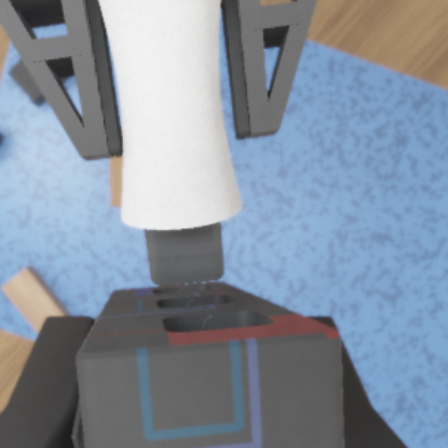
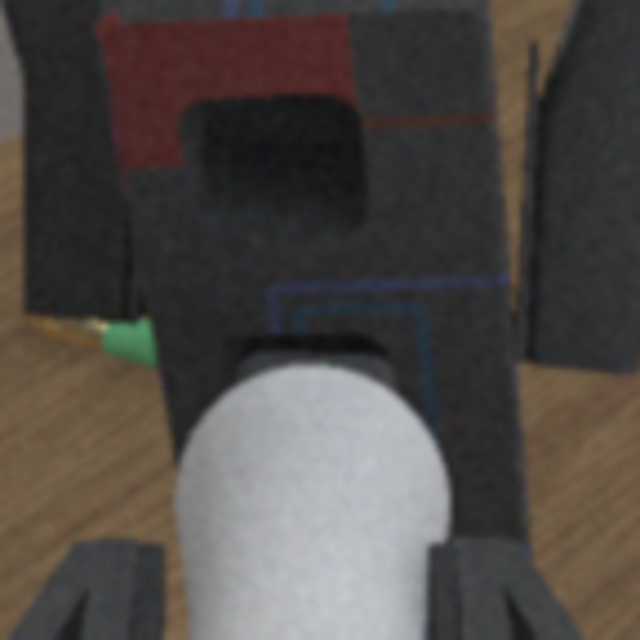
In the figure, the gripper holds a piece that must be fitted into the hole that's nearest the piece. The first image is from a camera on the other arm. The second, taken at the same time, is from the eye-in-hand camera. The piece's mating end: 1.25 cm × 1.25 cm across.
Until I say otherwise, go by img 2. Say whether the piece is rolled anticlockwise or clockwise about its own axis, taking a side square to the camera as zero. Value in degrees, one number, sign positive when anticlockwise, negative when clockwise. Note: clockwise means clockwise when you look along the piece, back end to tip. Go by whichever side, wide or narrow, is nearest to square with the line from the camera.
+2

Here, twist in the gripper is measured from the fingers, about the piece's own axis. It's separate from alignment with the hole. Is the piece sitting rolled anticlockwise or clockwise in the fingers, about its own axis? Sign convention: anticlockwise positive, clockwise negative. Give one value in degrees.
-1

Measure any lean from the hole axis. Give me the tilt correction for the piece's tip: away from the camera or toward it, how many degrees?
Toward the camera, 18°

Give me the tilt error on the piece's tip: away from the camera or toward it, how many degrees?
Away from the camera, 18°

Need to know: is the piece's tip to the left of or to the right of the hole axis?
right

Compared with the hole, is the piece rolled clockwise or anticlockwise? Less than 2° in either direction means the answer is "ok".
clockwise

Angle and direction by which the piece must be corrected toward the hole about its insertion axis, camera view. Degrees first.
6° counterclockwise

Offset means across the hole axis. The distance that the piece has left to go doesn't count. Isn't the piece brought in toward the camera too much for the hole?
Yes

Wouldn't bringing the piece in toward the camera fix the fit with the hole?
No

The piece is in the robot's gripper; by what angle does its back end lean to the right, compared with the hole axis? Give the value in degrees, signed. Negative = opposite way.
+1

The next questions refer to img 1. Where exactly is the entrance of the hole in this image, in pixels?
(195,300)

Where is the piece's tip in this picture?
(187,270)

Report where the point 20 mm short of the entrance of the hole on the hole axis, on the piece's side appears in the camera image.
(187,189)

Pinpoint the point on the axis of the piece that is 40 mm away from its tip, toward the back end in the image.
(161,7)

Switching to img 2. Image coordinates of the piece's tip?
(315,424)

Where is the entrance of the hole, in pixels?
(307,396)

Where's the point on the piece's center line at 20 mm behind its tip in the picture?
(307,586)

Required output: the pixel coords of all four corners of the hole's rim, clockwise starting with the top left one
(212,336), (385,330), (400,455), (233,459)

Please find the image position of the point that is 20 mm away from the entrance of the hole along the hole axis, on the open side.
(291,615)

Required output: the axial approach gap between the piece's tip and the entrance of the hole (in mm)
5.9 mm

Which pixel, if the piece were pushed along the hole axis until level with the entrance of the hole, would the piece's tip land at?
(319,366)

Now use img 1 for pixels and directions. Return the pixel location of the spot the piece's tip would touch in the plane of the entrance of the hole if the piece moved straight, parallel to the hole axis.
(189,303)

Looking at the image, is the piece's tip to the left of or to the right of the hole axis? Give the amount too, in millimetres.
left, 1.0 mm

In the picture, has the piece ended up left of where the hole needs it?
Yes

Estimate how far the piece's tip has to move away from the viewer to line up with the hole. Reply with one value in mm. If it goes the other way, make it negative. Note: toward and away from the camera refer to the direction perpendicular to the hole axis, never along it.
+3.5

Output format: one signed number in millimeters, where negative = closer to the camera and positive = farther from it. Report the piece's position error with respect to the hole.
-3.5

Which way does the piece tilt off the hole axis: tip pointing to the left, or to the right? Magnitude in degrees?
right, 1°
